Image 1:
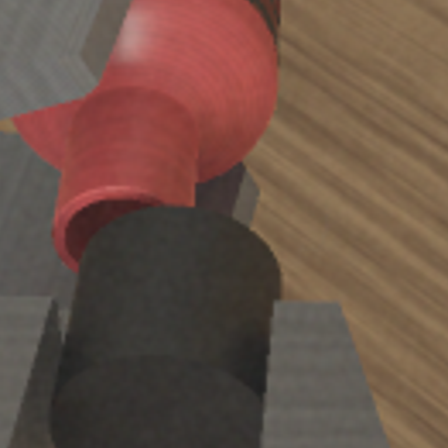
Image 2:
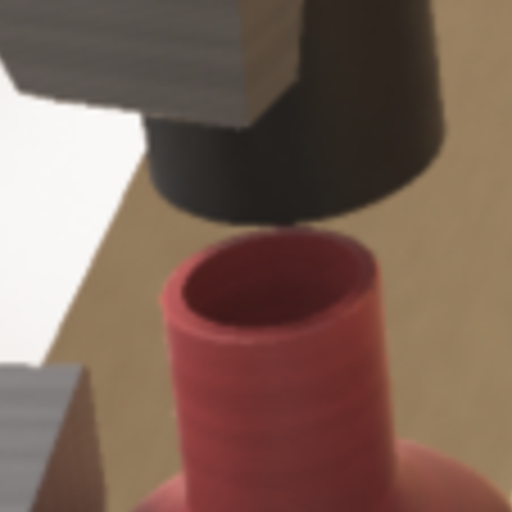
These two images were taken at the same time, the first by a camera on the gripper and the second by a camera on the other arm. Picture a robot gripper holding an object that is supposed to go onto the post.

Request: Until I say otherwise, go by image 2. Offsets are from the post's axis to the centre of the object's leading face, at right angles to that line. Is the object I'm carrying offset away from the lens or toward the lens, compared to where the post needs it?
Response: It's offset away from the lens.
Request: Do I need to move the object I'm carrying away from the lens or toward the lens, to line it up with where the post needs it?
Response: I need to move it toward the lens.
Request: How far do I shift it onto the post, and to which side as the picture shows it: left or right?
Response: 3 mm to the left
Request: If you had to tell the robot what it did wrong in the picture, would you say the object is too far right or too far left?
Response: I'd say it's too far right.
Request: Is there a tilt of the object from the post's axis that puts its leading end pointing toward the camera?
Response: No
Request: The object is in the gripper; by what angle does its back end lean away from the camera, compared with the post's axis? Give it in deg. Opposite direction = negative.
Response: -2.1
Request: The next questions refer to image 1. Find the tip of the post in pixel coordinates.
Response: (121,239)
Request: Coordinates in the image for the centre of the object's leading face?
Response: (181,277)
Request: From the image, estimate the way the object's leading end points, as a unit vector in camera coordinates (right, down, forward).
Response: [0.02, -0.53, 0.85]
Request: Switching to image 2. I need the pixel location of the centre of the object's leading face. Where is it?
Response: (298,150)
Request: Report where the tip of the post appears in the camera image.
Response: (271,279)
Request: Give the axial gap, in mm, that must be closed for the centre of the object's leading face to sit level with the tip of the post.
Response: 6 mm
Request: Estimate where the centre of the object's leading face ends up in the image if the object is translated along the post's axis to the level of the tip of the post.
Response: (306,229)
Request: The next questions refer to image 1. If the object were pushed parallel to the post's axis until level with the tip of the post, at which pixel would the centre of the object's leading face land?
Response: (184,232)
